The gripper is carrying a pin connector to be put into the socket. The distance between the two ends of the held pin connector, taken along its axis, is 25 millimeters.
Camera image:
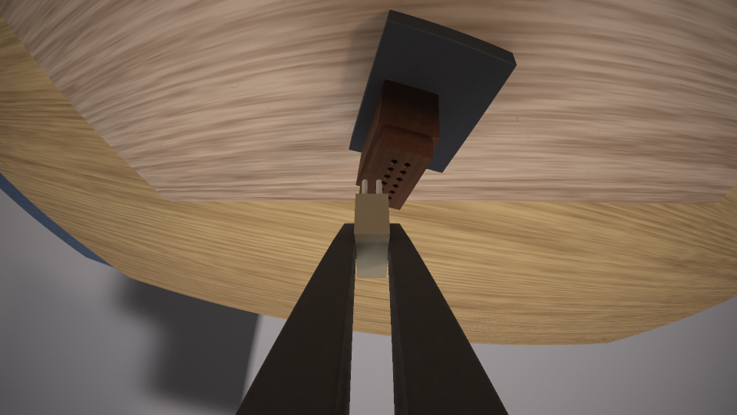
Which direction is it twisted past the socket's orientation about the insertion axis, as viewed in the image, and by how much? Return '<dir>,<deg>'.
counterclockwise,14
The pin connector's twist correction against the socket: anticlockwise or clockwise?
The twist correction is clockwise.
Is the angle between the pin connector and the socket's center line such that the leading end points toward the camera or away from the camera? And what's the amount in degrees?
8° away
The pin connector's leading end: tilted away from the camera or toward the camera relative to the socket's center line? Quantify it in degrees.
8° away
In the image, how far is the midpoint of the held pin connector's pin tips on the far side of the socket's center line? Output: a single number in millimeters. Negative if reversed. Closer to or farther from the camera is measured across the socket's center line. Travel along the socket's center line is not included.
1
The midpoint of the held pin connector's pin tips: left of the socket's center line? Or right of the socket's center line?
Left
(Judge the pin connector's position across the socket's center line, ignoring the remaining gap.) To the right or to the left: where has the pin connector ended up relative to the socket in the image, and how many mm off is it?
To the left, 7 mm
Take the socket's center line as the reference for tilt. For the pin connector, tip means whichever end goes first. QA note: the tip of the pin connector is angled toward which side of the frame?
Left
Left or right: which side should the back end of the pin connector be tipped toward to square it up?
Left
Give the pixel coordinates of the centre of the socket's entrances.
[391, 181]
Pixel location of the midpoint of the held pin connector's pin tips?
[371, 203]
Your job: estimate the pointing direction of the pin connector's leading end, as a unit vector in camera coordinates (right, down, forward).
[0.00, -0.79, 0.62]
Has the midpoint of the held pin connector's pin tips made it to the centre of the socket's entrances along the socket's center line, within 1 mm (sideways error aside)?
No
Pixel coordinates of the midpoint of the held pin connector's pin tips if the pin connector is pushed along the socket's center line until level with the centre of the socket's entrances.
[374, 181]
